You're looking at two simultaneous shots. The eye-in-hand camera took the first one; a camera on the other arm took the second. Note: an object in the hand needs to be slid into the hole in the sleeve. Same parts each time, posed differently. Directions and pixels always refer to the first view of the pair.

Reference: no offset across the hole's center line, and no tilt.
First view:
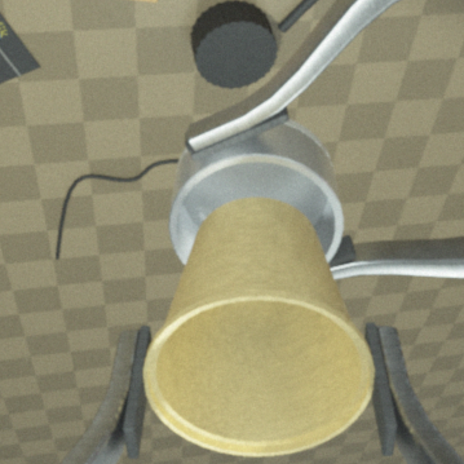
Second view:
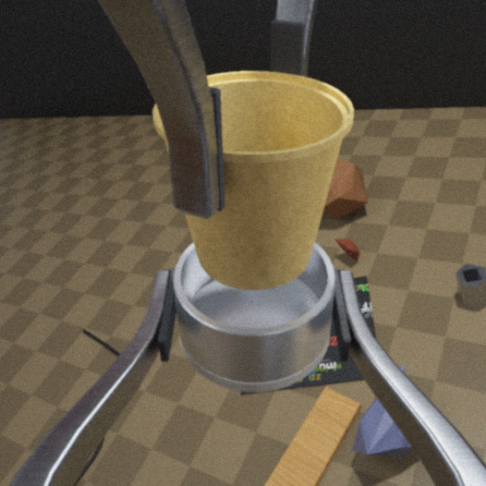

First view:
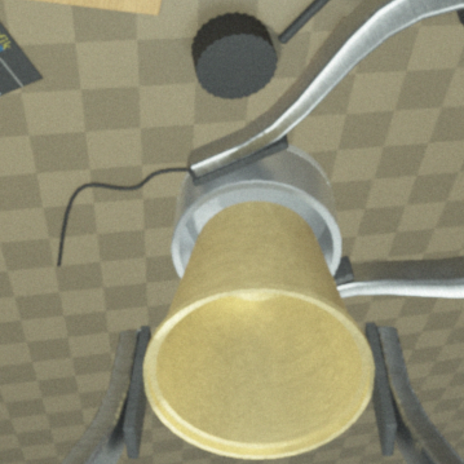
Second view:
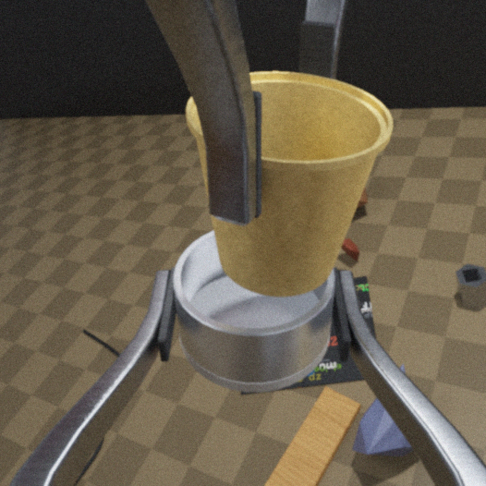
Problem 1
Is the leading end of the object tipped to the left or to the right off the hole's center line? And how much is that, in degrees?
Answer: 0°
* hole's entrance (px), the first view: (256, 252)
